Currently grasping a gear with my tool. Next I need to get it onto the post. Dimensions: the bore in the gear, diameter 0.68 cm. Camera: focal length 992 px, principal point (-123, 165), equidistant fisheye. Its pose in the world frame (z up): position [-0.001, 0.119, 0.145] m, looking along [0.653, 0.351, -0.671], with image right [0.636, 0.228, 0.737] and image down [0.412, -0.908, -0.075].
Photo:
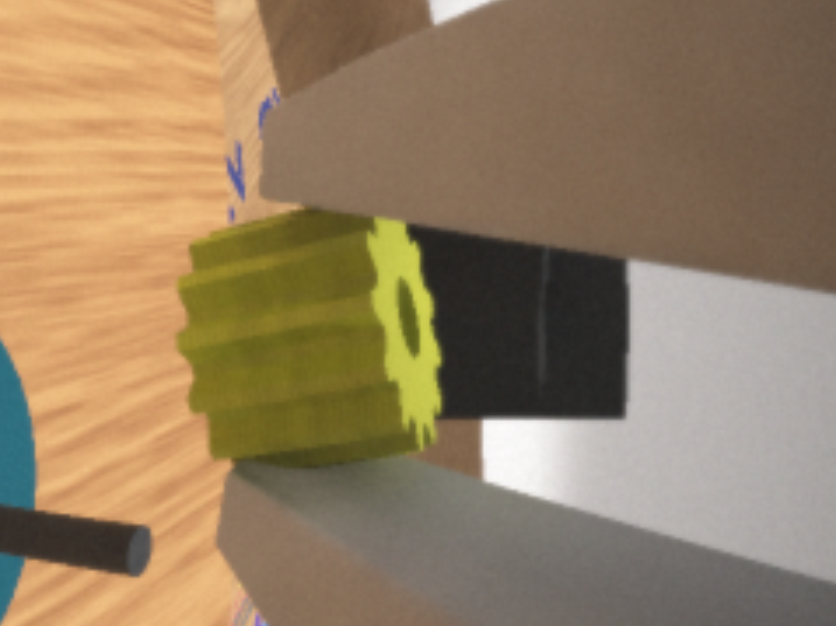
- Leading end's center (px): (232, 354)
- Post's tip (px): (140, 551)
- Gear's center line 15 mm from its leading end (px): (393, 320)
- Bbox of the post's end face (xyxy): [127, 525, 152, 577]
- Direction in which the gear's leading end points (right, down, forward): [-0.72, 0.26, 0.64]
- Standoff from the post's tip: 12.4 mm
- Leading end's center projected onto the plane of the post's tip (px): (110, 351)
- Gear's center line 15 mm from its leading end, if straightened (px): (396, 355)
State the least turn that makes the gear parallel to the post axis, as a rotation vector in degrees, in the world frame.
[10, 4, 0]
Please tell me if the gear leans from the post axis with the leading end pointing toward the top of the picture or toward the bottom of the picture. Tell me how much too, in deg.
Down, 10.5°
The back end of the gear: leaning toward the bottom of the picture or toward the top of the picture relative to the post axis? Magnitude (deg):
Up, 10.5°
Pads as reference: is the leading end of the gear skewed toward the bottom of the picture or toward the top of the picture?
Down
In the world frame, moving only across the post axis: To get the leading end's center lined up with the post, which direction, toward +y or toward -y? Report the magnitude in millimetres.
-y, 17.6 mm
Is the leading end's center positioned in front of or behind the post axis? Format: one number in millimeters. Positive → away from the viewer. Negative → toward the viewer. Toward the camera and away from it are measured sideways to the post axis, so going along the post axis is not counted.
-11.3
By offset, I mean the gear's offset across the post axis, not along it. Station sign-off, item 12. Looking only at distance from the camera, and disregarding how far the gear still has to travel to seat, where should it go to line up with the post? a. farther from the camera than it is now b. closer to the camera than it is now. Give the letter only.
a
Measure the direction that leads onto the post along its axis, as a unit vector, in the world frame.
[0.00, 0.00, -1.00]
